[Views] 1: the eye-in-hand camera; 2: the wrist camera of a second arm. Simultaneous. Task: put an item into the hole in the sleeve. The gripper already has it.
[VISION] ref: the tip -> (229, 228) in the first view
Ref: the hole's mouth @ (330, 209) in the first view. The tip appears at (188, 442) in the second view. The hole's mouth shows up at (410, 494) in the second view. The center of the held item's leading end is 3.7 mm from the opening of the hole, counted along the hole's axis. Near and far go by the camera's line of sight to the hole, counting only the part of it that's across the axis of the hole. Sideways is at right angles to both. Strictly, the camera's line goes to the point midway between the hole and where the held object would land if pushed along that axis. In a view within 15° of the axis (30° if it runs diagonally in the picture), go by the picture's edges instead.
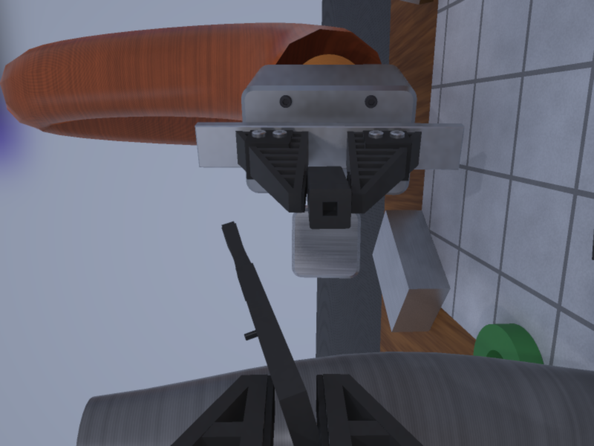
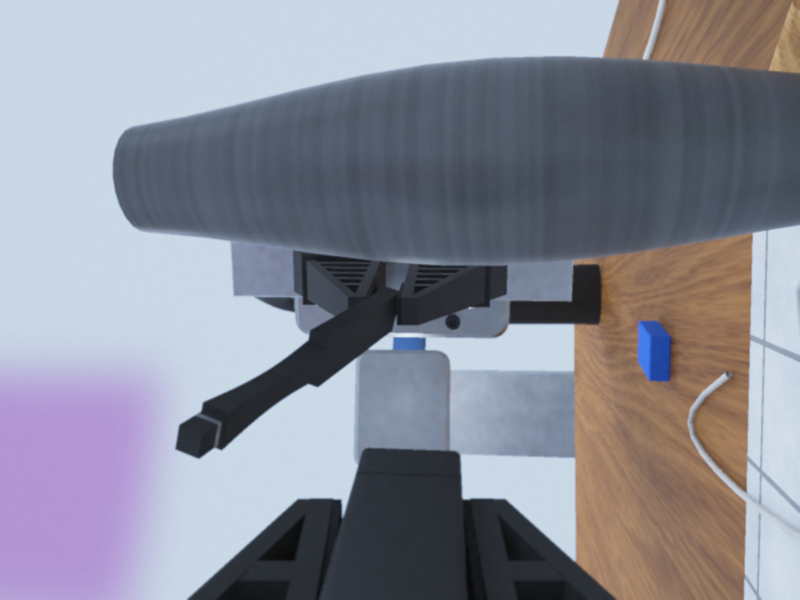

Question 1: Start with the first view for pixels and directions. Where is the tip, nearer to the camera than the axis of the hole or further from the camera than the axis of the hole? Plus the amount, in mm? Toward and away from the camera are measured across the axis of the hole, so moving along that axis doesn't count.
Further, 7 mm

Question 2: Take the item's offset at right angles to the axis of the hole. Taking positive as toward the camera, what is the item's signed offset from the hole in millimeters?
-7 mm

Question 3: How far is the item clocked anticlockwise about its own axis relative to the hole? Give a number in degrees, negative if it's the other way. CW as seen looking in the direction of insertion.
14

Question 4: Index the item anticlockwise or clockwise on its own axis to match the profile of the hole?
Clockwise

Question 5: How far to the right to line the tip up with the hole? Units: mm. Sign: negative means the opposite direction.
29

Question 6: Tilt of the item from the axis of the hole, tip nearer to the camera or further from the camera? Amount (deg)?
Further, 2°

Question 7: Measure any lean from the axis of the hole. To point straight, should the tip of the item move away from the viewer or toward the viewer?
toward

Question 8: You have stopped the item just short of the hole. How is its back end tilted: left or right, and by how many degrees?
Right, 13°

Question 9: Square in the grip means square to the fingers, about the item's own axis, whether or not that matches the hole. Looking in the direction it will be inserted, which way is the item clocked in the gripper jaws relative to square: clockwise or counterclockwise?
Counterclockwise

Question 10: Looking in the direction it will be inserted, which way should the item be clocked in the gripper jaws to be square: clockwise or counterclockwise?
Clockwise
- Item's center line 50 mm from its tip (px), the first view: (258, 308)
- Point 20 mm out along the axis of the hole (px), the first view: (335, 232)
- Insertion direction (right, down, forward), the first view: [-0.01, -0.33, 0.94]
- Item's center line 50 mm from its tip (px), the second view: (335, 345)
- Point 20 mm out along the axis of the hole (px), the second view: (417, 431)
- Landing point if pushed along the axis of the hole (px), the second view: (177, 454)
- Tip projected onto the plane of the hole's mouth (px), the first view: (230, 224)
